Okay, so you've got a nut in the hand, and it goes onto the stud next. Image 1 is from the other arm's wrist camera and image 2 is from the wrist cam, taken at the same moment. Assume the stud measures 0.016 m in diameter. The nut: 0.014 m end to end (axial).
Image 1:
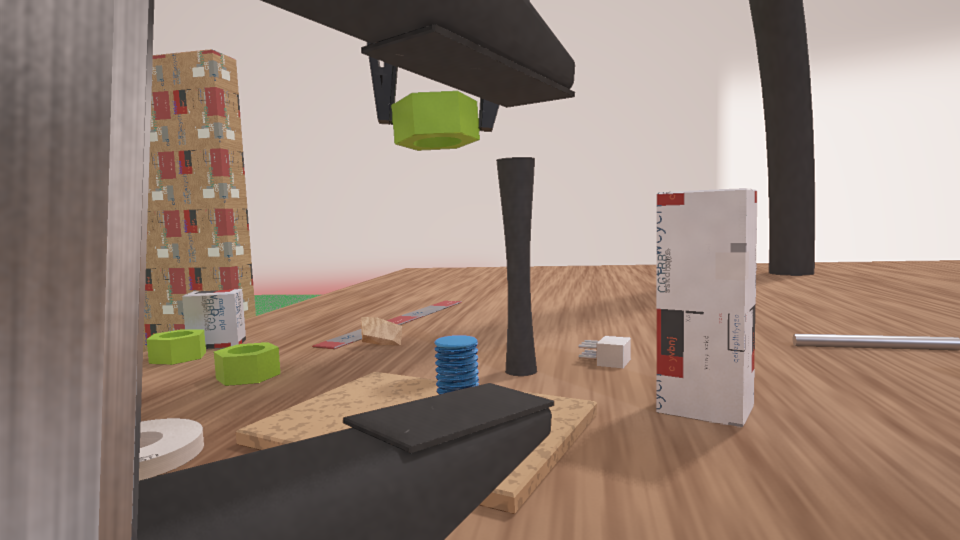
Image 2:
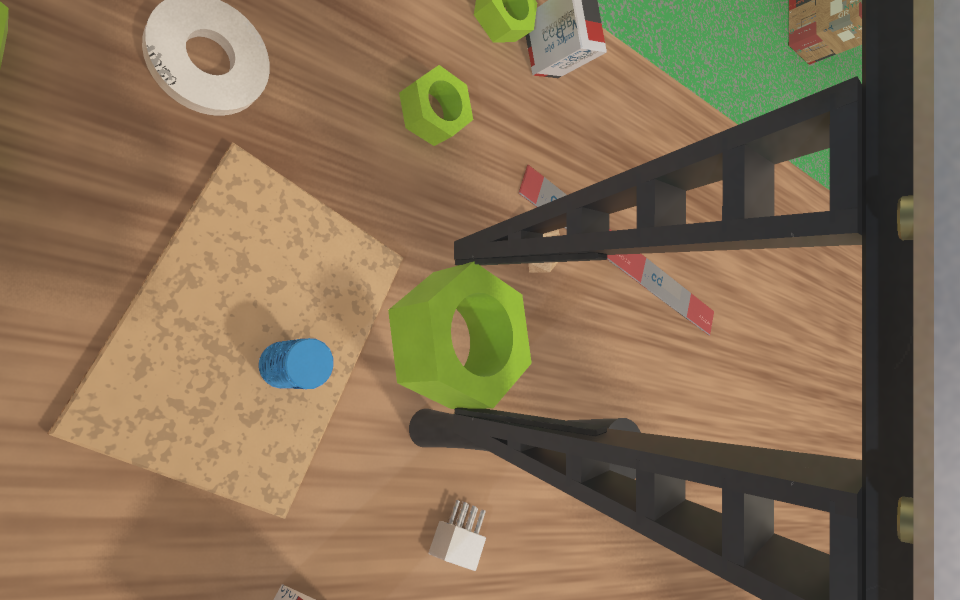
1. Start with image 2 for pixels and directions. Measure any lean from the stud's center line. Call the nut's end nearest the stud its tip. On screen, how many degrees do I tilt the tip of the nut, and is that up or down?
2°, up
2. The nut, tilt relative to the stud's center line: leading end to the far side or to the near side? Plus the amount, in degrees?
5° to the near side
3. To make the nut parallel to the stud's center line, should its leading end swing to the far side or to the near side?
far side
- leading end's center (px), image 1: [437, 142]
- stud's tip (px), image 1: [455, 339]
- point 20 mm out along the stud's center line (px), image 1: [453, 284]
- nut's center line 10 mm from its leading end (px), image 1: [435, 113]
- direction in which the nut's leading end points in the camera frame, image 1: [0.07, 1.00, 0.02]
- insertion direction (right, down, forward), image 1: [0.03, 0.99, 0.10]
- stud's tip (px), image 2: [310, 363]
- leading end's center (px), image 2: [440, 340]
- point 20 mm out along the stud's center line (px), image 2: [339, 362]
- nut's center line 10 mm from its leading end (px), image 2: [471, 336]
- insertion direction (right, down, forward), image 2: [-0.62, 0.10, 0.78]
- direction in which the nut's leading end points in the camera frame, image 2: [-0.67, 0.14, 0.73]
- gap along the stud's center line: 0.0695 m
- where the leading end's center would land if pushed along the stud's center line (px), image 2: [311, 351]
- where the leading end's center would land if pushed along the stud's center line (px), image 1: [445, 340]
